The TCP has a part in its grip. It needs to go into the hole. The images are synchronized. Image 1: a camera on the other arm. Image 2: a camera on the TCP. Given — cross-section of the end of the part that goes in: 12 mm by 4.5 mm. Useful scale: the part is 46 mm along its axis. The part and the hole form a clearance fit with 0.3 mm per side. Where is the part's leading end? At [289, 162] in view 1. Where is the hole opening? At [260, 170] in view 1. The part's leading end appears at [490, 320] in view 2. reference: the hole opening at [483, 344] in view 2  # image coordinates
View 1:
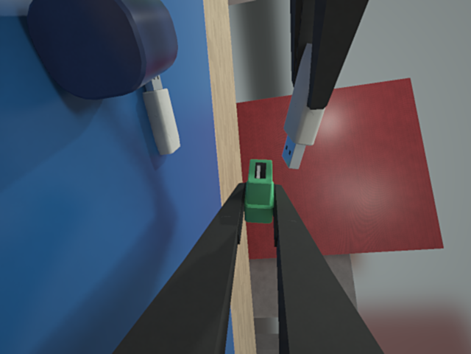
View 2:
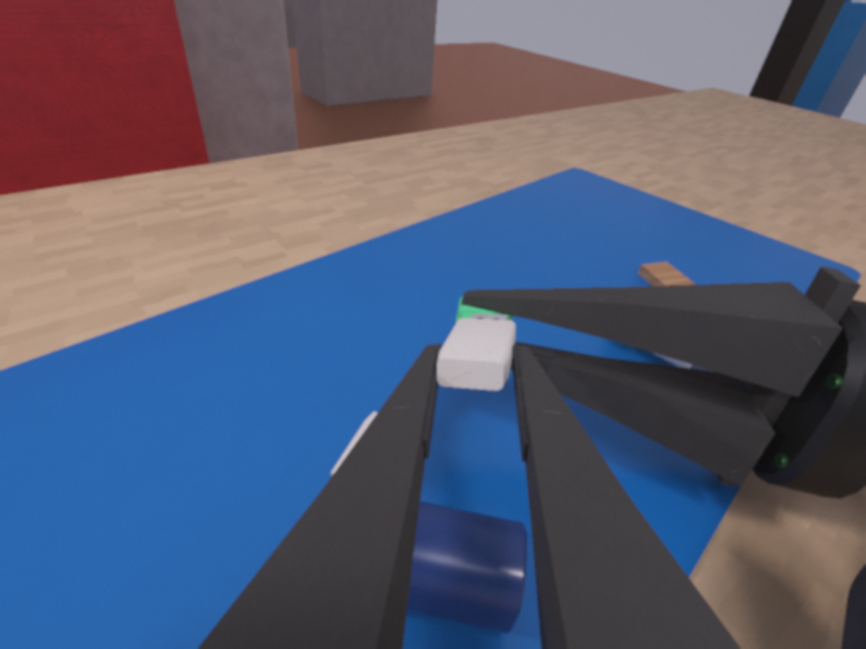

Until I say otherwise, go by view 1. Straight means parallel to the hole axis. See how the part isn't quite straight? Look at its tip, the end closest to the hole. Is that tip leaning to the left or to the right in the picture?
Left
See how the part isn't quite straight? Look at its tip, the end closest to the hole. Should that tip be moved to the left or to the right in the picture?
Right
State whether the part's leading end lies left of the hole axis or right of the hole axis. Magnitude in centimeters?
right, 1.26 cm
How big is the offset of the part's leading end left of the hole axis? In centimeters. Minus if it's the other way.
-1.26
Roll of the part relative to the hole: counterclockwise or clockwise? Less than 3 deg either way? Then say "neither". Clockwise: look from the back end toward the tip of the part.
counterclockwise
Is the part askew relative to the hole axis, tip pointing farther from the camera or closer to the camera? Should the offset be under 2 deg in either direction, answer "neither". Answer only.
closer
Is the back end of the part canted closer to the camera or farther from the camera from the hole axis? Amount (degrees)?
farther, 10 deg
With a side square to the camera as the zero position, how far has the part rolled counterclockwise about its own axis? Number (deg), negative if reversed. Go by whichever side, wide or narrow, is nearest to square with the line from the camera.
22
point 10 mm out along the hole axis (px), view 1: [261, 151]
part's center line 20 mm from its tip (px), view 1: [302, 118]
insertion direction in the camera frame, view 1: [0.01, 0.79, 0.61]
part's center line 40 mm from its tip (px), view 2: [473, 365]
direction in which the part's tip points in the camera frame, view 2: [0.21, -0.30, 0.93]
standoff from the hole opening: 0.48 cm
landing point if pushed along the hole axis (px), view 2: [489, 313]
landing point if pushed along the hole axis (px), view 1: [288, 171]
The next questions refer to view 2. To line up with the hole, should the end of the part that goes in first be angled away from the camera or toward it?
toward
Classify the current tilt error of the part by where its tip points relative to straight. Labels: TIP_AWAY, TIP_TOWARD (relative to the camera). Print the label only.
TIP_AWAY
